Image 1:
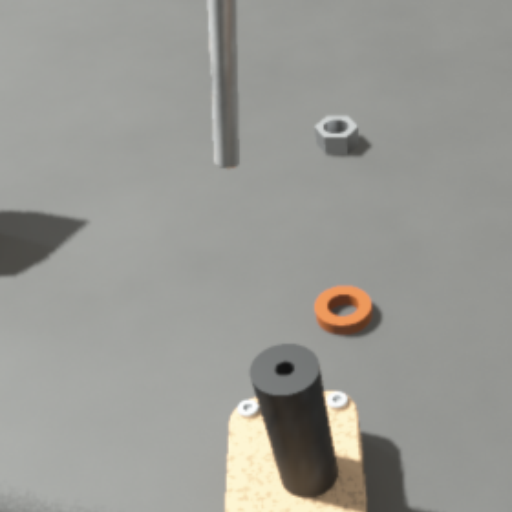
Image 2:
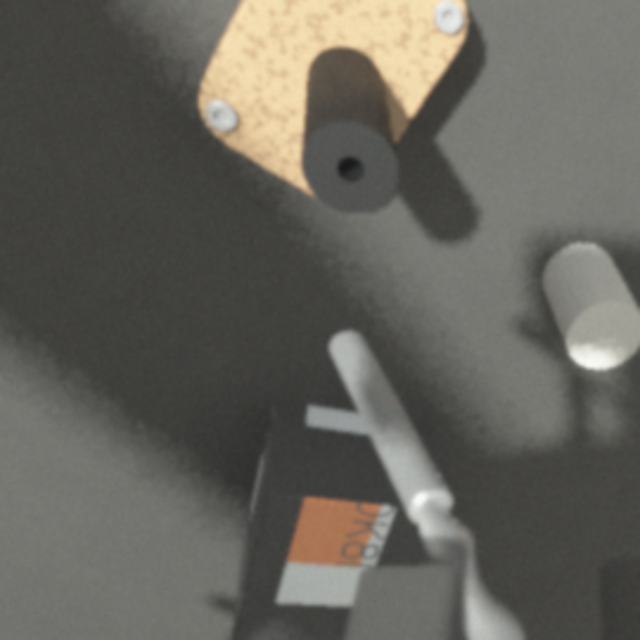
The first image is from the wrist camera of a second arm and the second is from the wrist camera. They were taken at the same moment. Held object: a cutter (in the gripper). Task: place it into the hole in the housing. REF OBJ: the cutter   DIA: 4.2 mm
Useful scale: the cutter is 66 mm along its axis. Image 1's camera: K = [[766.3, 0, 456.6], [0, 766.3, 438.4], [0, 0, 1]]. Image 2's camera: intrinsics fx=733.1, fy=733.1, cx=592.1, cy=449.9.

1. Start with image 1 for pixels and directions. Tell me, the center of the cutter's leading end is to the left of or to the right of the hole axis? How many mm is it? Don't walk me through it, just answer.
1.6 mm left
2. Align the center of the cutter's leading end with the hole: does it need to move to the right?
Yes
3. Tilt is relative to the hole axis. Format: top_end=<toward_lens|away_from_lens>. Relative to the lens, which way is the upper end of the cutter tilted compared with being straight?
top_end=away_from_lens
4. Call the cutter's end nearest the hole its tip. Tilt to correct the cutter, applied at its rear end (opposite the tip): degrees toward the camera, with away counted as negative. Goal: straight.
8°
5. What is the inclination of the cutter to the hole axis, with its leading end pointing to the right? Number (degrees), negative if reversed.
-11
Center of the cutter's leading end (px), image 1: (227, 164)
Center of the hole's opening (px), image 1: (284, 368)
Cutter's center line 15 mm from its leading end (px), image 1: (224, 73)
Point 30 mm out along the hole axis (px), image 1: (260, 266)
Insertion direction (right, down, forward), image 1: [-0.02, 0.60, 0.80]
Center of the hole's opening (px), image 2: (350, 169)
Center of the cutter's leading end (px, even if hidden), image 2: (347, 344)
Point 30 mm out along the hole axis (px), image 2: (355, 255)
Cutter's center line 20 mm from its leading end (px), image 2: (399, 446)
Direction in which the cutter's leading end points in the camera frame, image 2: [-0.48, -0.60, 0.64]
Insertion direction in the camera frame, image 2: [-0.25, -0.67, 0.70]
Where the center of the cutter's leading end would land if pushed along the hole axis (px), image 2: (341, 165)
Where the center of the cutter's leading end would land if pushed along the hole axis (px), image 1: (277, 370)
